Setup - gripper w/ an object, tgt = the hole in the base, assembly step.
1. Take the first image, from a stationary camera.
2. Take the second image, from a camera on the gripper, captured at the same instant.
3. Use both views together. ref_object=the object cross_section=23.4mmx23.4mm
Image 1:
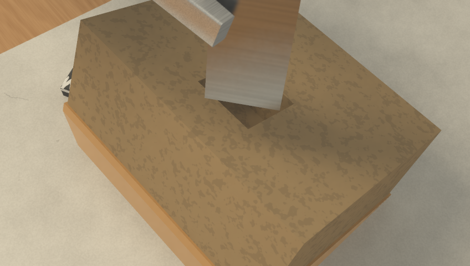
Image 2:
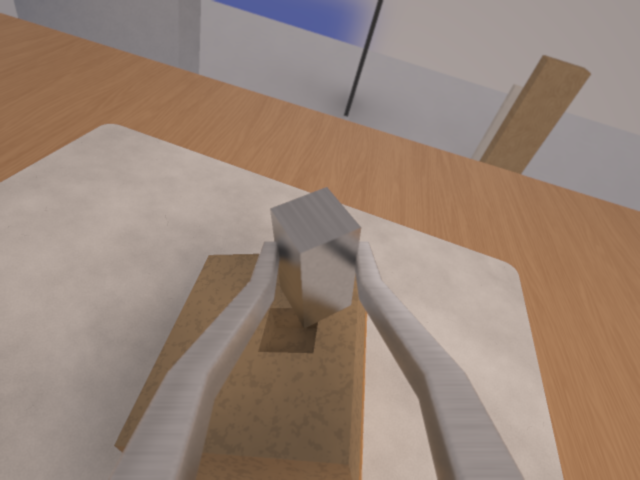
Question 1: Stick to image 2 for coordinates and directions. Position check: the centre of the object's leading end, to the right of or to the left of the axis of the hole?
Right
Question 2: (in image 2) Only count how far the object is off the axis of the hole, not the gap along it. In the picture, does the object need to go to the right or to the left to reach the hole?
It needs to go to the left.
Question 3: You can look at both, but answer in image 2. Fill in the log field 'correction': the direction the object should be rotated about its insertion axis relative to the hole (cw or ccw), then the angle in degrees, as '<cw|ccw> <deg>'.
cw 36
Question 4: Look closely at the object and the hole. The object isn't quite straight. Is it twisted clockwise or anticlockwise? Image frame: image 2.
anticlockwise
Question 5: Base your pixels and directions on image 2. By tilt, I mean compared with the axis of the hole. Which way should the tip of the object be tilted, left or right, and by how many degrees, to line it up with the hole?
Right, 6 degrees
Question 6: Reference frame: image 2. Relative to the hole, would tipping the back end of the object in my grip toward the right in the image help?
No
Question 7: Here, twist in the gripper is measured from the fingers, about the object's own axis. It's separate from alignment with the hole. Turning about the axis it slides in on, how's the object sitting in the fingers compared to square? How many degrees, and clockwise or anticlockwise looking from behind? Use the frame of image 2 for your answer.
29 degrees anticlockwise
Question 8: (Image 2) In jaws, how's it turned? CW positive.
-29°
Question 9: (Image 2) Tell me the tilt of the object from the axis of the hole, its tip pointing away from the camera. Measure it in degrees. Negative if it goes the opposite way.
12
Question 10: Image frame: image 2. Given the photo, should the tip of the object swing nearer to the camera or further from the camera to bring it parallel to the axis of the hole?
Nearer
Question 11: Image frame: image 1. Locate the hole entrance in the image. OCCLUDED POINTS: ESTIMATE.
(246,92)
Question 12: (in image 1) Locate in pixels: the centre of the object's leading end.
(247,79)
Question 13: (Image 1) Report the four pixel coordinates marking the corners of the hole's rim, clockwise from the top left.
(197,81), (245,60), (294,103), (248,129)
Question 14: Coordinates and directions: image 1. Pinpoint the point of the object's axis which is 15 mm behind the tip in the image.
(252,42)
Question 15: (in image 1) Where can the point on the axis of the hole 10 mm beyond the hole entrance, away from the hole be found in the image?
(256,72)
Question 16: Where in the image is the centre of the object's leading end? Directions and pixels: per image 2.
(315,296)
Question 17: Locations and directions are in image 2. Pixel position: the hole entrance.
(290,329)
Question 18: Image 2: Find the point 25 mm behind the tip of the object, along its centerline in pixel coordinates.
(314,263)
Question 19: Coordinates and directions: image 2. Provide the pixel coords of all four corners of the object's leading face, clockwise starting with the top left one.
(280,287), (324,267), (351,305), (304,328)
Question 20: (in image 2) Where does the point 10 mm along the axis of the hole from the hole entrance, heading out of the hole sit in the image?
(286,315)
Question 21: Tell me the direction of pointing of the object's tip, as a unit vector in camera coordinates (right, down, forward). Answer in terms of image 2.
[0.00, 0.64, 0.77]
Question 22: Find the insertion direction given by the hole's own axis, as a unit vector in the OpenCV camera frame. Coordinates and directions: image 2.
[0.15, 0.76, 0.63]
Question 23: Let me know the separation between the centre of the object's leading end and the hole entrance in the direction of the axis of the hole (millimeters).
17 mm
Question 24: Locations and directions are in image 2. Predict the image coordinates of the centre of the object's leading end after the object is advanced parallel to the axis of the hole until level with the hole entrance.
(320,320)
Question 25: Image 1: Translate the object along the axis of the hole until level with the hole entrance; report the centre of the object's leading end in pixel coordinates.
(231,115)
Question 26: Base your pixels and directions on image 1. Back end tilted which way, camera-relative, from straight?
Toward the camera.
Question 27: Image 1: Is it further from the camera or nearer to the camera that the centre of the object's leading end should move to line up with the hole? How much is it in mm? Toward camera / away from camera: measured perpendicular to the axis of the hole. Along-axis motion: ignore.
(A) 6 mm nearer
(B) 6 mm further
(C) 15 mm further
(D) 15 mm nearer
C
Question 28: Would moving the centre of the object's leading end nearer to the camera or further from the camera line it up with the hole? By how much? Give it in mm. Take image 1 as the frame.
Further, 15 mm
